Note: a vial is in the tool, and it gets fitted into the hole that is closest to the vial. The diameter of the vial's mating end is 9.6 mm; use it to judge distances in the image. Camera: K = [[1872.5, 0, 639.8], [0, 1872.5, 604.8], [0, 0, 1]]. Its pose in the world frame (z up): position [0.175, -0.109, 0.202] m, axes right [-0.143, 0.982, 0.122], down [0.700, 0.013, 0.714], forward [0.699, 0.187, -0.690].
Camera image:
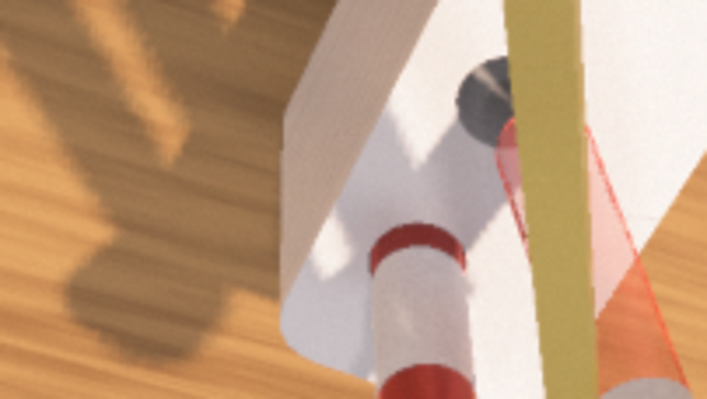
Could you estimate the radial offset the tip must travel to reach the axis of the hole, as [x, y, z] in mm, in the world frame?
[-0.1, -2.8, 0.0]
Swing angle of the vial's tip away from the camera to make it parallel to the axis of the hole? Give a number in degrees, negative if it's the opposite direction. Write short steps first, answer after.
Tip at (542, 143)
30 mm back along its center line: (617, 356)
If it were straight, that would be at (572, 335)
The difference has a component of 30.0 px away from the camera
At about 9.27 px/mm, that's 30.0 / 9.27 = 3.2 mm
Its rear end leans asin(3.2 / 30) = 6° that way, so its tip points towards the camera
=> +6
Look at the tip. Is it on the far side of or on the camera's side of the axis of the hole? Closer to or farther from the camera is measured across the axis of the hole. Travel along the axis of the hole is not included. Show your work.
Tip at (542, 143), hole at (507, 103)
Gap along the axis ≈ 6.7 mm
Pushed straight in, it lands at (536, 105)
Its miss has a component of 6.6 px away from the camera
Scale that way ≈ 9.06 px/mm
Offset = 6.6 / 9.06 = 0.7 mm
=> Far side
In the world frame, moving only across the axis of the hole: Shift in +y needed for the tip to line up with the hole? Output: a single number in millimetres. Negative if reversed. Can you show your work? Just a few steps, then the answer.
Move right ≈ -2.7 mm, along [-0.23, 0.97, 0.00]
Move away from the camera ≈ -0.7 mm, along [0.97, 0.23, 0.00]
y: -2.7 × 0.97 + -0.7 × 0.23 = -2.8 mm
=> -2.8
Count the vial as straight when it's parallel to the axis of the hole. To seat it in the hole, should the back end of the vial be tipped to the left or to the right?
left
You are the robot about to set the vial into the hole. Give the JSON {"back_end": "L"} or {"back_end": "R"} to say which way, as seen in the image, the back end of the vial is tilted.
{"back_end": "R"}
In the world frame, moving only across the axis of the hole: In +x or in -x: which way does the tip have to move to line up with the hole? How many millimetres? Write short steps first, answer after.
Move right ≈ -2.7 mm, along [-0.23, 0.97, 0.00]
Move away from the camera ≈ -0.7 mm, along [0.97, 0.23, 0.00]
x: -2.7 × -0.23 + -0.7 × 0.97 = -0.1 mm
=> -x, 0.1 mm
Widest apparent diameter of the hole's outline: 104 px
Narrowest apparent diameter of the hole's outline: 92 px
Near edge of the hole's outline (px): (500, 56)
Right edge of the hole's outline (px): (559, 95)
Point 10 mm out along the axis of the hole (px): (515, 159)
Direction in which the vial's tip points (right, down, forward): [-0.25, -0.76, 0.60]
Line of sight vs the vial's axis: 39°
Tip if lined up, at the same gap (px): (513, 140)
